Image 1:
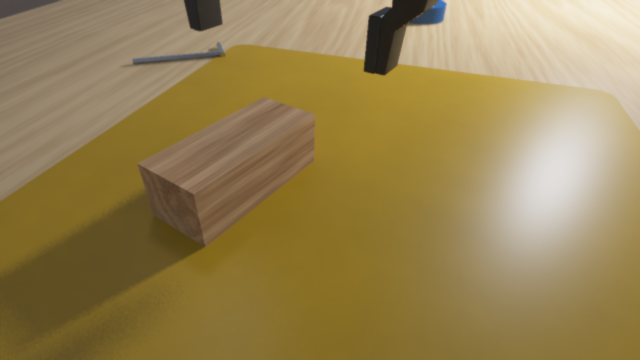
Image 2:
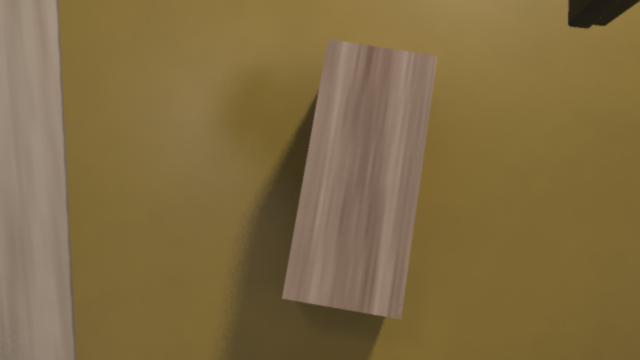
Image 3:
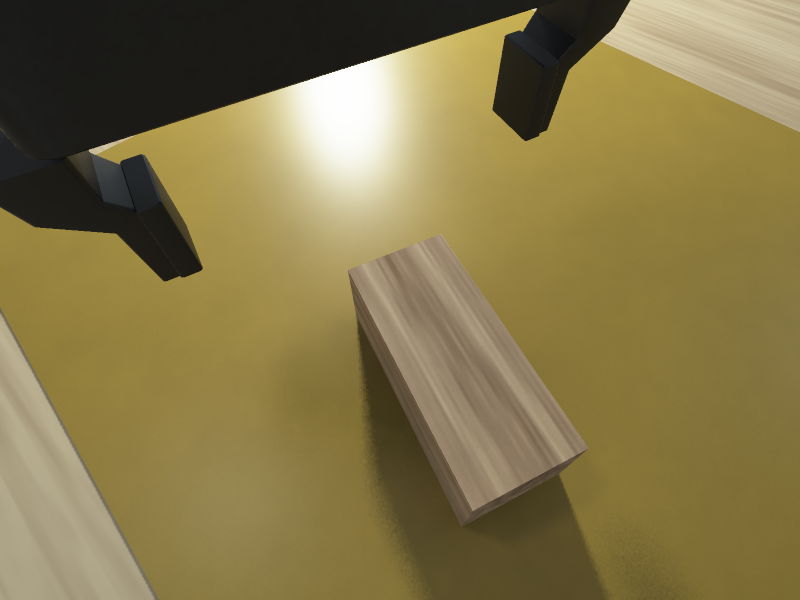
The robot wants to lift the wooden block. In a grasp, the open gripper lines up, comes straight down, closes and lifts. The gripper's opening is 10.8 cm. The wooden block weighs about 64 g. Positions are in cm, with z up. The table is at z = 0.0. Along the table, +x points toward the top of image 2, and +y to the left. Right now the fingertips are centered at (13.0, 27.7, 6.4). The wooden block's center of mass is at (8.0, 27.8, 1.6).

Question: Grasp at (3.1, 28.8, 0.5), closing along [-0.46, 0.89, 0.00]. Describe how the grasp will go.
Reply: It slips out as the fingers close.
